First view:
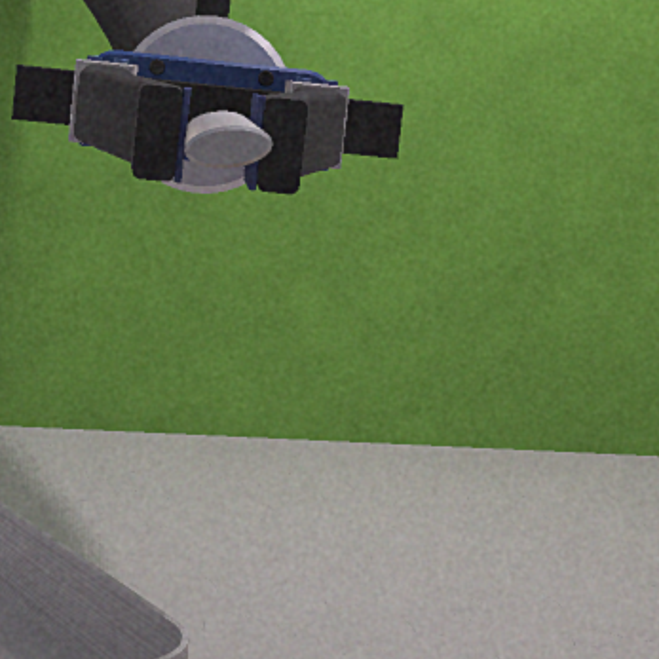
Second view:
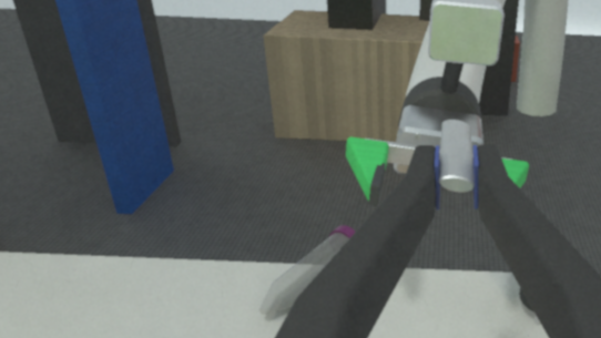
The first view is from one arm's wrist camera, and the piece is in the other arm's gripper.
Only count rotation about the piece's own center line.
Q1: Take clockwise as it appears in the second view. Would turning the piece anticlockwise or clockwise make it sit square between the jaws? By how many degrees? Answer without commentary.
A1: anticlockwise, 11°
